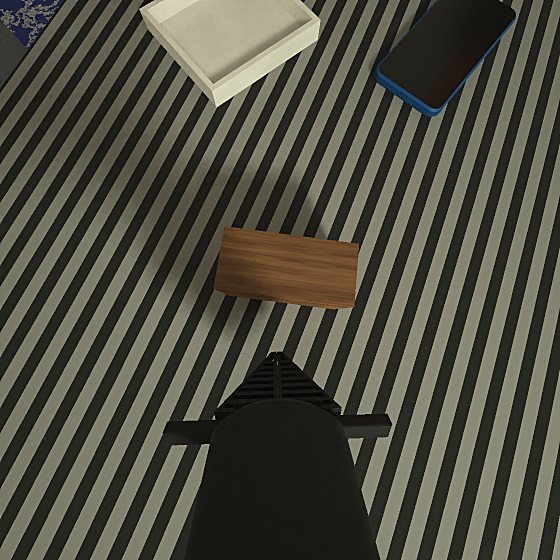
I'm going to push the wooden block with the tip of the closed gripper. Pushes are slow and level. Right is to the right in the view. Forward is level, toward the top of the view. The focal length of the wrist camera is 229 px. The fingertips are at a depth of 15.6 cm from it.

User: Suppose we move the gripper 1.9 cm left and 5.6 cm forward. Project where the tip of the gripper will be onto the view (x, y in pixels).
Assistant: [250, 273]

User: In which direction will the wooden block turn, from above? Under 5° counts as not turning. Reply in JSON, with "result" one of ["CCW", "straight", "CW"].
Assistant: {"result": "CW"}

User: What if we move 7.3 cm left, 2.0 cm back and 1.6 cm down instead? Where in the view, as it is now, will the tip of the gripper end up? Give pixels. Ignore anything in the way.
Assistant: [177, 379]

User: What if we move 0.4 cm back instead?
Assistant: [276, 359]

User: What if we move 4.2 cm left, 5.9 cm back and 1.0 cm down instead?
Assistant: [214, 442]
